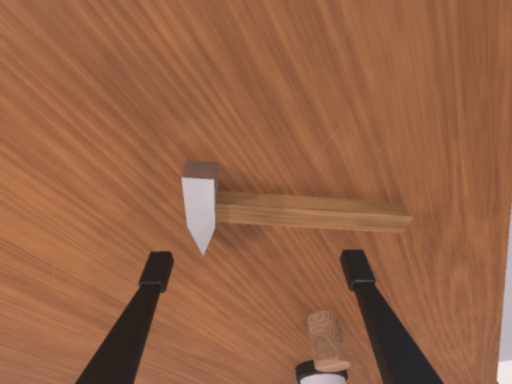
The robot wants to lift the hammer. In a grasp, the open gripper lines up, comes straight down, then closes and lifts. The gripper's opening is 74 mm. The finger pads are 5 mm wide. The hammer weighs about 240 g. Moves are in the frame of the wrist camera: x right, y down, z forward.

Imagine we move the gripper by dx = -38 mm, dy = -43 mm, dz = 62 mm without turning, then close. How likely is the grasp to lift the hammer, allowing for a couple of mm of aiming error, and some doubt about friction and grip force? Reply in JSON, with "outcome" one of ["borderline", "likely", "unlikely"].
{"outcome": "likely"}

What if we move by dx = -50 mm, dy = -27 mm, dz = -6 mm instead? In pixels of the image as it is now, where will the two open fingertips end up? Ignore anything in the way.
[48, 196] and [225, 194]

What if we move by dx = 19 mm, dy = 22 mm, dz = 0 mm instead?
[215, 305] and [383, 304]
